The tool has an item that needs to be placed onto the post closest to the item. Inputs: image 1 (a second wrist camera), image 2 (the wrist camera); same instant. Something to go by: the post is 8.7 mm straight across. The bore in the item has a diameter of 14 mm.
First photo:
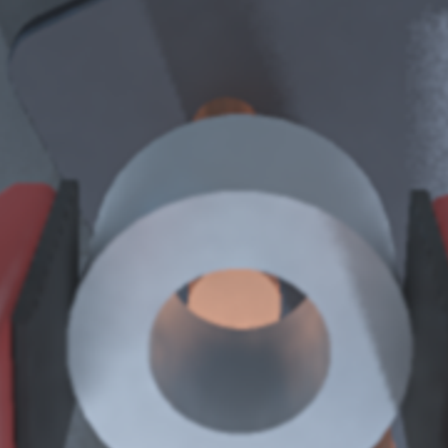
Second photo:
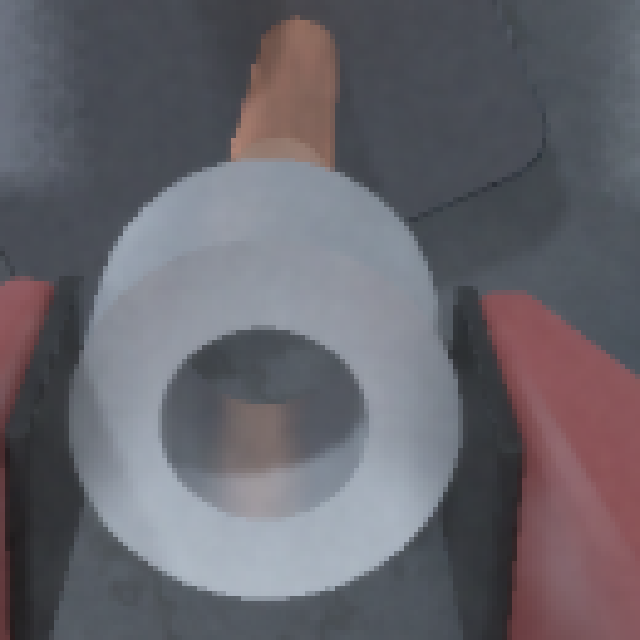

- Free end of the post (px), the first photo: [234, 307]
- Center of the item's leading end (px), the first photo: [242, 256]
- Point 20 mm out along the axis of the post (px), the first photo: [239, 411]
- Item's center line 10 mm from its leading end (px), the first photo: [240, 302]
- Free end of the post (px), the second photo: [278, 190]
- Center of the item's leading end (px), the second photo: [267, 321]
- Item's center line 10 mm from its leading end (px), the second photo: [265, 371]
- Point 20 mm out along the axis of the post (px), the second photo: [266, 269]
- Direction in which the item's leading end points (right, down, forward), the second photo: [0.02, -0.34, 0.94]
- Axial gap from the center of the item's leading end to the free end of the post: 7 mm
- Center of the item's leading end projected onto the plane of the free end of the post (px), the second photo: [271, 290]
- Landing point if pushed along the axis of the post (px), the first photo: [240, 224]
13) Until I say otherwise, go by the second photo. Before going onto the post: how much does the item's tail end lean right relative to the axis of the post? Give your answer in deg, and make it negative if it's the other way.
2
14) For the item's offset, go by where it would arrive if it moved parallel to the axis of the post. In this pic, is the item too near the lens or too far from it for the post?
Too far
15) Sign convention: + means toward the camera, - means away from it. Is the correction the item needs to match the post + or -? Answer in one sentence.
The correction is +.
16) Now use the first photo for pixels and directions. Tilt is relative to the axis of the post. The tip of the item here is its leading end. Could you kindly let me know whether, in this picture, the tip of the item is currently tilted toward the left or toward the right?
The tip is tilted toward the right.
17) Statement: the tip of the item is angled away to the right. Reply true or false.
true
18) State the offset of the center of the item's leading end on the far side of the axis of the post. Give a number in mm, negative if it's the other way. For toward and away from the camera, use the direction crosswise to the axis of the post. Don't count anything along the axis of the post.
-8
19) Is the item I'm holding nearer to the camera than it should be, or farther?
It's nearer than it should be.
